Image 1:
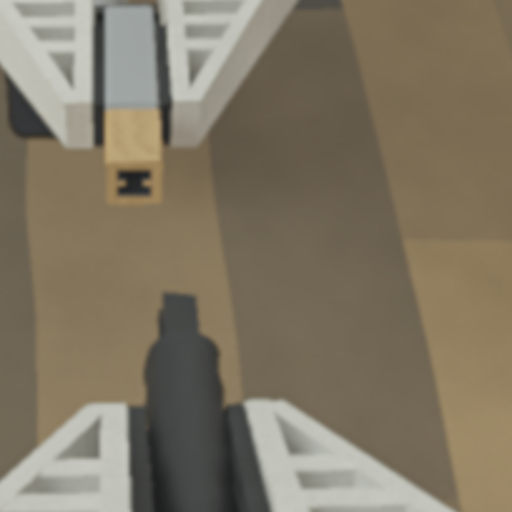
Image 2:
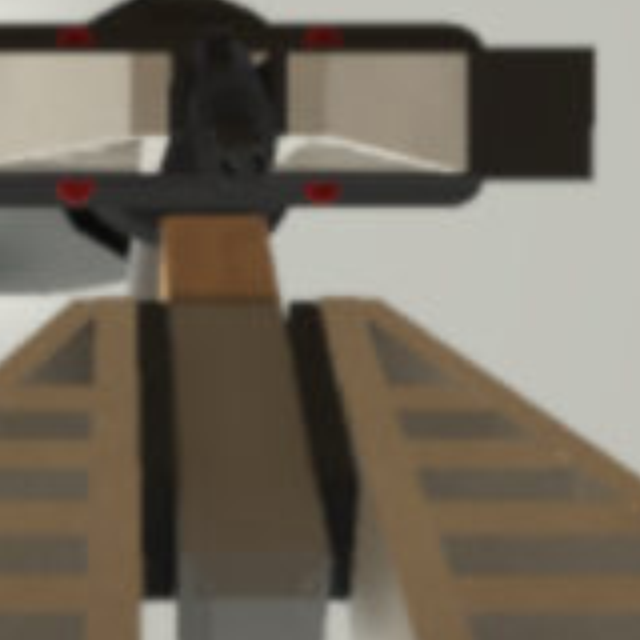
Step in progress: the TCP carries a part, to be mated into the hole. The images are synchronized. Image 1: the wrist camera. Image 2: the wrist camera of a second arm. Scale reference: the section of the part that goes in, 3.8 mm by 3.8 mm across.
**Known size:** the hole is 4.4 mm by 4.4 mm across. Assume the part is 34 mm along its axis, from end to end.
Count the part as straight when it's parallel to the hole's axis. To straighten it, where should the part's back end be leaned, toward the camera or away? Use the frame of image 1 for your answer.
It should be leaned away from the camera.
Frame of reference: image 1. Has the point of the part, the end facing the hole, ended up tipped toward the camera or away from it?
Away from it
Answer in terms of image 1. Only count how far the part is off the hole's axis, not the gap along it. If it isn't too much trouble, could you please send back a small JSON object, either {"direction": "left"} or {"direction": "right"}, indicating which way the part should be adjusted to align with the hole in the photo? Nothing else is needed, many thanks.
{"direction": "left"}
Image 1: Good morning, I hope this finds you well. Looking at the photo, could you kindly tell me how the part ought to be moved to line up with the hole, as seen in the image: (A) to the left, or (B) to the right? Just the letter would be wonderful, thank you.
A
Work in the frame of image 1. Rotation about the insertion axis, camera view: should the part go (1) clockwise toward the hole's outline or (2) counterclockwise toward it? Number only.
2
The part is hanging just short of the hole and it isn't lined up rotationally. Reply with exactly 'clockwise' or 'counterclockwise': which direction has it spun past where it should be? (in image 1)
clockwise
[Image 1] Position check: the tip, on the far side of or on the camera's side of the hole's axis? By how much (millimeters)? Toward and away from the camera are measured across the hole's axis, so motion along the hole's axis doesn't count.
camera's side, 3.9 mm
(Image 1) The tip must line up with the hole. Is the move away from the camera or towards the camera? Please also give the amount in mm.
away, 3.9 mm
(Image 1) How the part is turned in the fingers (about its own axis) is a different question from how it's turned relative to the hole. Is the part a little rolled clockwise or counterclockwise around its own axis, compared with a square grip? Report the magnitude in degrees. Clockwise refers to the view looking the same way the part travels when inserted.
clockwise, 9°
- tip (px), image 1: [176, 305]
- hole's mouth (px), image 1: [134, 183]
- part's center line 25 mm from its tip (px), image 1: [189, 475]
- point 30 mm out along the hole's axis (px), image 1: [140, 358]
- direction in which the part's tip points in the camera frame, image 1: [-0.01, -0.69, 0.72]
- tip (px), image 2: [243, 166]
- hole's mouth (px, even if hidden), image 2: [213, 263]
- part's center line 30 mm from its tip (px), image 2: [221, 85]
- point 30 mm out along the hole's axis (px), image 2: [194, 103]
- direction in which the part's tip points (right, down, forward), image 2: [0.00, 0.30, -0.95]
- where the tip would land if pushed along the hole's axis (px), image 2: [269, 313]
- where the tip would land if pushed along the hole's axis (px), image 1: [166, 158]
